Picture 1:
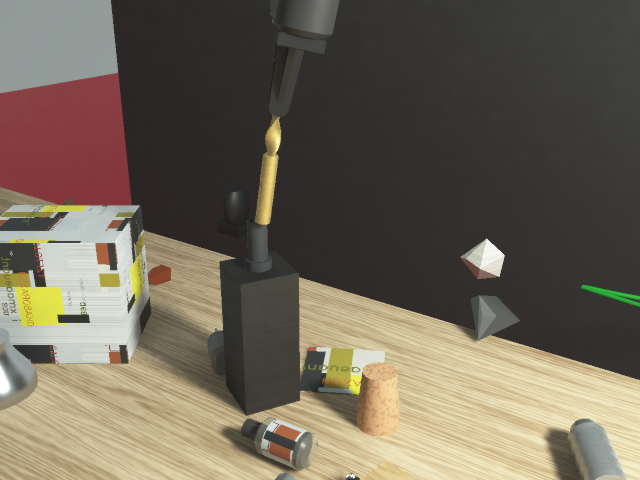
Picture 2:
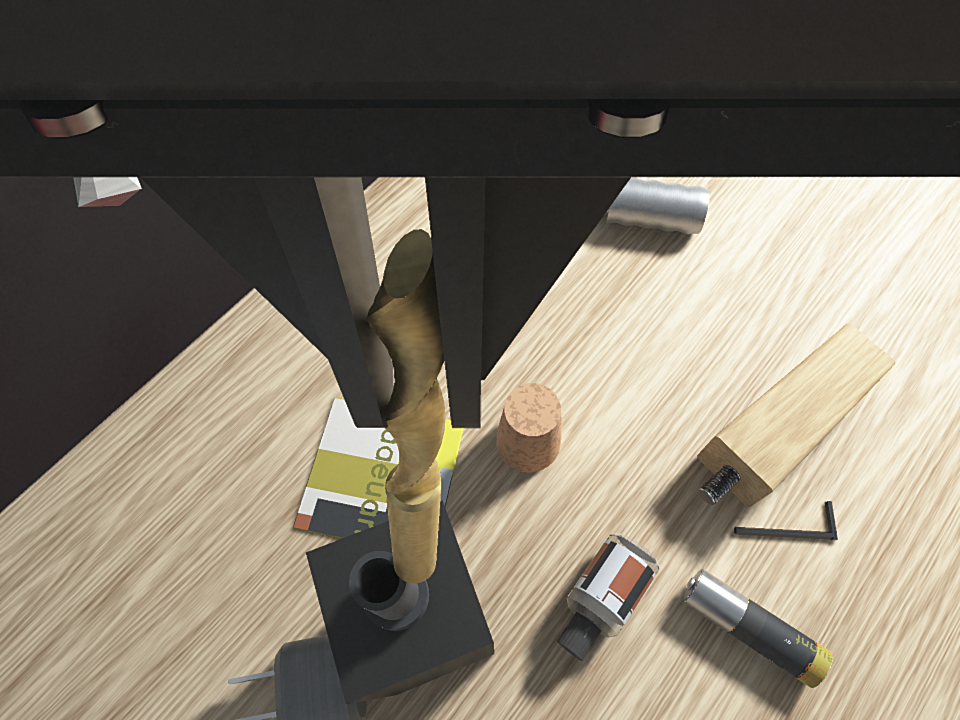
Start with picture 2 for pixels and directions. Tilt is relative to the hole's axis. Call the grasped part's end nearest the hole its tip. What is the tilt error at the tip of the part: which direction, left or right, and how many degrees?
Left, 5°
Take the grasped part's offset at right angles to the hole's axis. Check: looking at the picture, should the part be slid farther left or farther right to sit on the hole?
Farther left
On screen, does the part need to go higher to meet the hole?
No
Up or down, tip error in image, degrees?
Down 8°
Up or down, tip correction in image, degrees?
Up 8°
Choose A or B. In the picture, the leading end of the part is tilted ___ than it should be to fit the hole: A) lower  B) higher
A
